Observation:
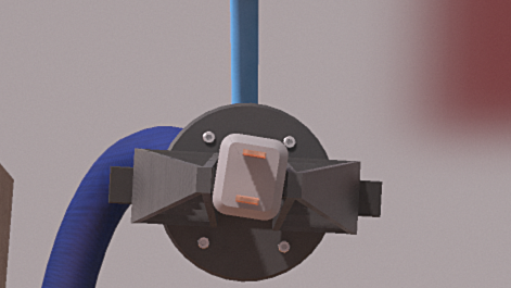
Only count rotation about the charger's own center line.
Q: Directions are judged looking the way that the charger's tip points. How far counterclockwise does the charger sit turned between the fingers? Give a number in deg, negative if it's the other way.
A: 6
